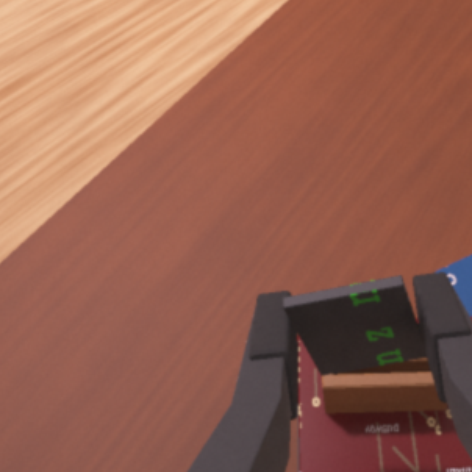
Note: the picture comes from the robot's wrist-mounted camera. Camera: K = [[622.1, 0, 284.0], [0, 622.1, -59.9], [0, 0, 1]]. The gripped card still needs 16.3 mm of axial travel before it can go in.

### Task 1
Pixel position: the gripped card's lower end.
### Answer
[373, 361]
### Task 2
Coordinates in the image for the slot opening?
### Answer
[383, 366]
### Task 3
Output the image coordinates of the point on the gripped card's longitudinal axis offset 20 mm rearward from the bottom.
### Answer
[354, 320]
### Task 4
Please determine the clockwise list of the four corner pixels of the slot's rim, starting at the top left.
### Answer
[333, 362], [433, 359], [435, 371], [333, 374]
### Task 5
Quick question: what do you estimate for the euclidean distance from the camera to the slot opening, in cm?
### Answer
18.6 cm
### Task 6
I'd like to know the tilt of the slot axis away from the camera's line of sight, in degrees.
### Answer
24
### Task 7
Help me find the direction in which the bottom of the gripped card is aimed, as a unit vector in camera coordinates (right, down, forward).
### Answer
[0.27, 0.80, 0.54]
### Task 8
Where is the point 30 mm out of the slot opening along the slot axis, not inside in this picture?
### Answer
[384, 300]
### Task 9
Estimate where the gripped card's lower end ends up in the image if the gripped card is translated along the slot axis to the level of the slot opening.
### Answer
[373, 395]
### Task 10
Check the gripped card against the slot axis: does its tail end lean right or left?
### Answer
left
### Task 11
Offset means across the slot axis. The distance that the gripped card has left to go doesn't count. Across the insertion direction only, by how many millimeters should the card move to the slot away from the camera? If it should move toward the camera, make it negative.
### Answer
+6 mm
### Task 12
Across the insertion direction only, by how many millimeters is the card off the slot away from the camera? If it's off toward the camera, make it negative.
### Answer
-6 mm
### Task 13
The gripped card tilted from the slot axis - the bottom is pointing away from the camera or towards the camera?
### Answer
away
